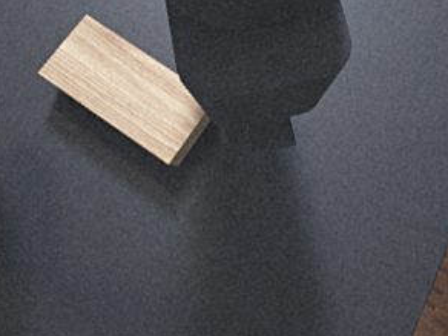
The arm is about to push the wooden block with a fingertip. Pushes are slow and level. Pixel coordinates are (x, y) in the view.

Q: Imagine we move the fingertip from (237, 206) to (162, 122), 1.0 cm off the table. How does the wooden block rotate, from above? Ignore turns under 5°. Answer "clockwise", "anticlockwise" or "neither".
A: neither
